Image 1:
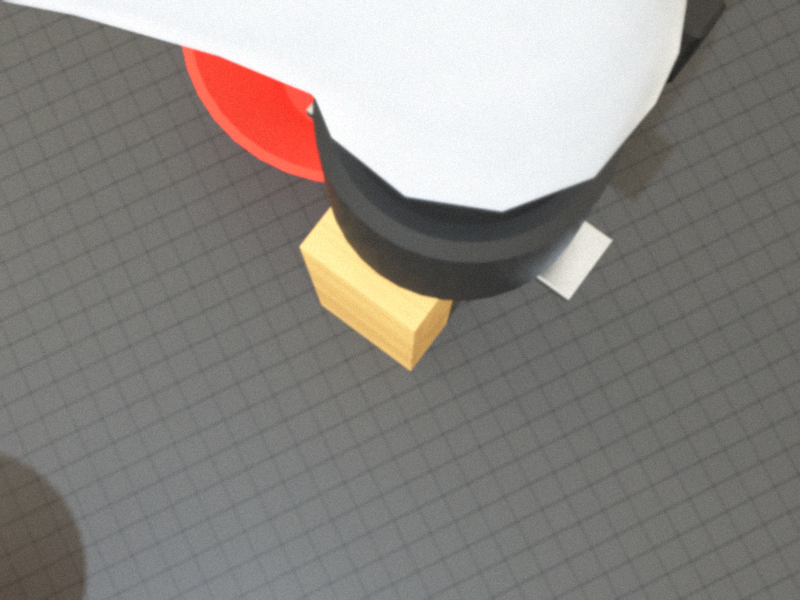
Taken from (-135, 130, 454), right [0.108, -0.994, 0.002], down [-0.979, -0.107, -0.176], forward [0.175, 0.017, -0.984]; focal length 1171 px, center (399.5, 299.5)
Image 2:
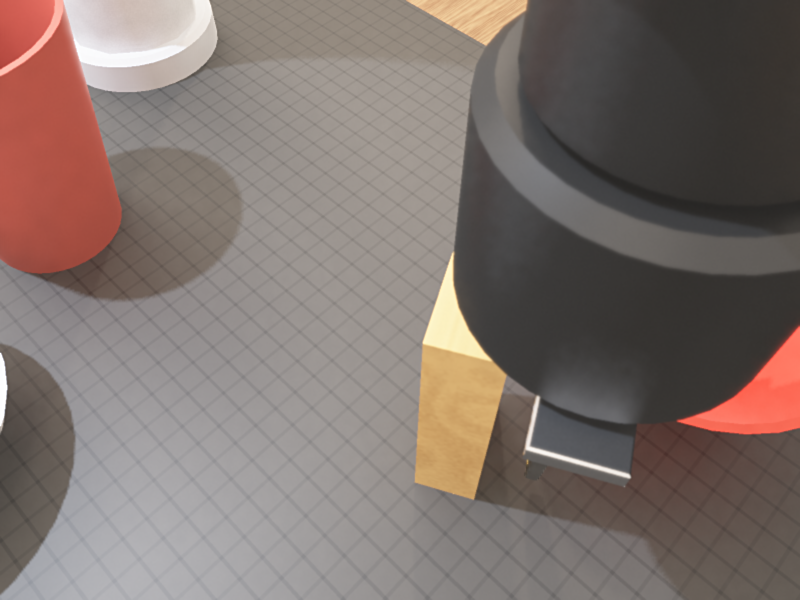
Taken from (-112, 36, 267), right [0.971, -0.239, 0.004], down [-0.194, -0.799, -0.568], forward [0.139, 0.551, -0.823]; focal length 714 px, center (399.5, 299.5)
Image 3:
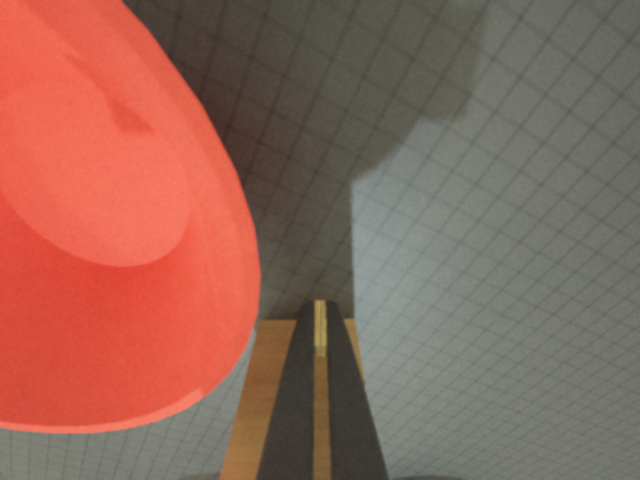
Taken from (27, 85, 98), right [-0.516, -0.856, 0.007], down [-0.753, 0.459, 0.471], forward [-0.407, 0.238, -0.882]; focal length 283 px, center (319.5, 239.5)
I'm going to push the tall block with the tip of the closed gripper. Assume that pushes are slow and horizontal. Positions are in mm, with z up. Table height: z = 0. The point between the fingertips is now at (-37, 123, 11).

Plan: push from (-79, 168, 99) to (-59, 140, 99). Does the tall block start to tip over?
Yes

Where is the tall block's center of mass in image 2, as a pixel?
(468, 378)
